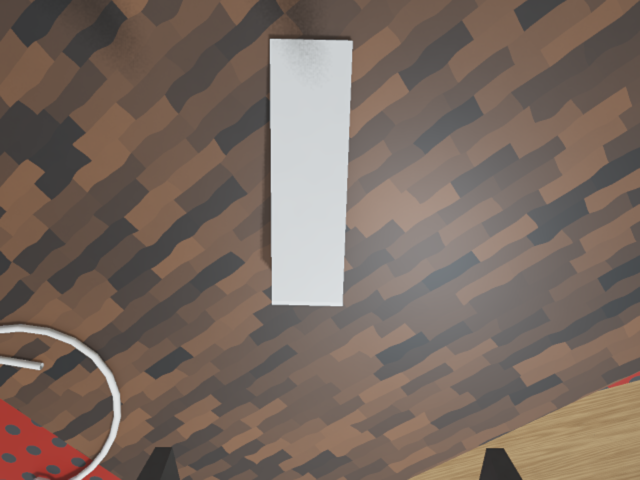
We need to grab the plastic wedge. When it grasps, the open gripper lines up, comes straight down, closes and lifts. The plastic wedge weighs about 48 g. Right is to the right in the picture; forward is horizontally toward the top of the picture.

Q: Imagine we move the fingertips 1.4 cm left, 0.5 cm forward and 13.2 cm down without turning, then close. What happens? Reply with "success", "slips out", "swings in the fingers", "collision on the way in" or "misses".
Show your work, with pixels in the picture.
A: Open fingertips: (231, 206) and (362, 205)
Their height above the table: 0.5 cm
Way in: clear.
The fingers overlap it by 1.3 cm from their tips.
Width at the pads: 3.2 cm
Once gripped, the pads press on it head-on.
Weight: about 48 g
Center of mass: (309, 210), 0.1 cm horizontally from the middle of where it's gripped
The pads can hold that.
Answer: success

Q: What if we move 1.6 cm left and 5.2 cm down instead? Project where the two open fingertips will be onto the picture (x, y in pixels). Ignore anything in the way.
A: (177, 317) and (375, 316)

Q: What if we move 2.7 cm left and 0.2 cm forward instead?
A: (45, 464) and (348, 465)

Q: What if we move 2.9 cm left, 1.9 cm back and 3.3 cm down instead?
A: (122, 409) and (332, 410)

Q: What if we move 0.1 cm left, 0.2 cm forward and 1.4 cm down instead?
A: (189, 410) and (456, 410)

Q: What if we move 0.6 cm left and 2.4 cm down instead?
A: (183, 385) and (427, 385)

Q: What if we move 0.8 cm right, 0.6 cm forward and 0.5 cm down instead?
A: (218, 428) and (514, 429)
